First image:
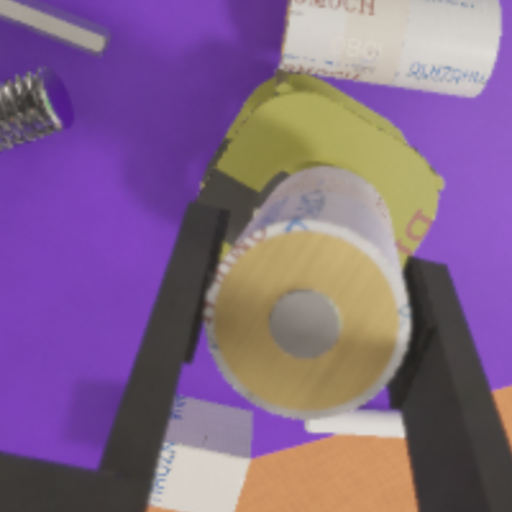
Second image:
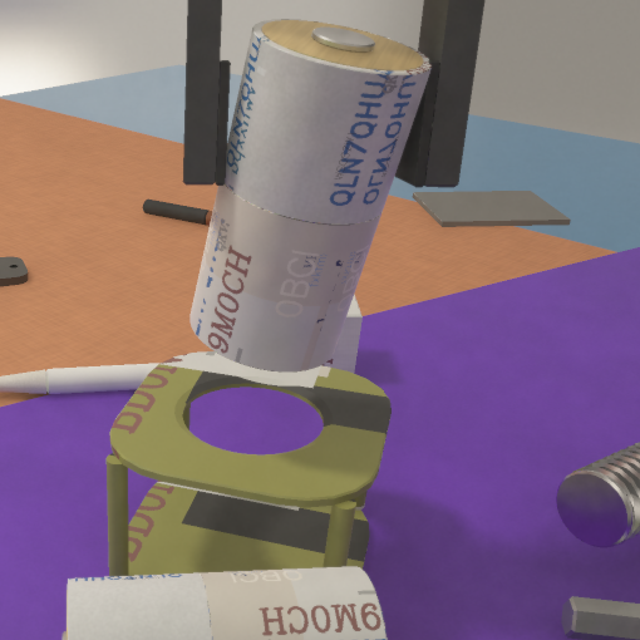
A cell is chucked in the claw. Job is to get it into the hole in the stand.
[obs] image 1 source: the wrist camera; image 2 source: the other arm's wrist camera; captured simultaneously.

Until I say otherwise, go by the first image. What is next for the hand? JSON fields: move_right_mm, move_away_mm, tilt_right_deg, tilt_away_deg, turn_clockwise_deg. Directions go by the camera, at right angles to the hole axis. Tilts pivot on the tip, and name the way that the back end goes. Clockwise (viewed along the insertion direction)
{"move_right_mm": -2.6, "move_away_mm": 5.3, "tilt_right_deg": 6, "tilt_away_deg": 9, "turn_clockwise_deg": 0}
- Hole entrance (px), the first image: (313, 219)
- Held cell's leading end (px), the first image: (325, 231)
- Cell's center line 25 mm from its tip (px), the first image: (319, 259)
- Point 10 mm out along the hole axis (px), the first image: (315, 232)
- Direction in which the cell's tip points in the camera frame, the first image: [0.06, -0.10, 0.99]
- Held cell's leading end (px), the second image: (261, 331)
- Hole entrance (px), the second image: (252, 412)
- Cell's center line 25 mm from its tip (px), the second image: (290, 228)
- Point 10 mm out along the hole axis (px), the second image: (255, 376)
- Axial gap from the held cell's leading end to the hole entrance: 24.4 mm
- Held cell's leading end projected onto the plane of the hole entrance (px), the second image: (254, 425)
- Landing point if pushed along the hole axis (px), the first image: (318, 201)
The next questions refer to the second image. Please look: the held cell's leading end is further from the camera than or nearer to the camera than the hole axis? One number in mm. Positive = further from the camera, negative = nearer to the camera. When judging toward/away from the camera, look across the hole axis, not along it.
-5.9
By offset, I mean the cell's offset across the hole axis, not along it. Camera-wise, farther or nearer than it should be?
Nearer
